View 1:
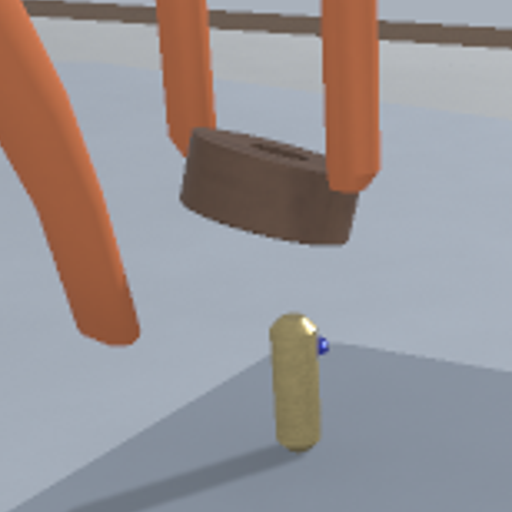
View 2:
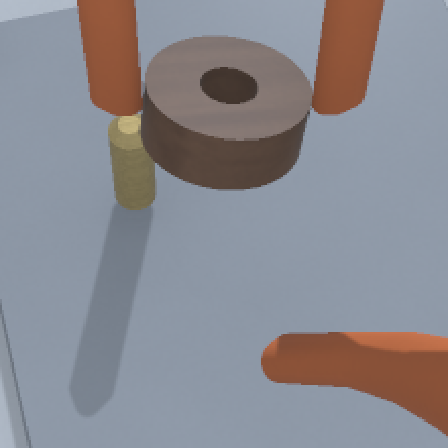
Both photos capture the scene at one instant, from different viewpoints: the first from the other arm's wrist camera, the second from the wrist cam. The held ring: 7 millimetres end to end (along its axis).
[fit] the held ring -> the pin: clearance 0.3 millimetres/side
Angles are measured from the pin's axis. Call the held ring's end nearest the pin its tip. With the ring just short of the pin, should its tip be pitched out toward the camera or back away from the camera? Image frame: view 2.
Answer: Back away from the camera
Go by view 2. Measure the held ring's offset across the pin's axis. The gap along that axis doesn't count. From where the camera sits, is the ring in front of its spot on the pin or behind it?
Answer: in front
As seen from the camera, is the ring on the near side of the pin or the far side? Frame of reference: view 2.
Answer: near
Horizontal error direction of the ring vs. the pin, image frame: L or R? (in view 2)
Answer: R
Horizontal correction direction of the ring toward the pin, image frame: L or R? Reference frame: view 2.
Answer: L
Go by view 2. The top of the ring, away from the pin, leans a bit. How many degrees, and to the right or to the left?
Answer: 7° to the right
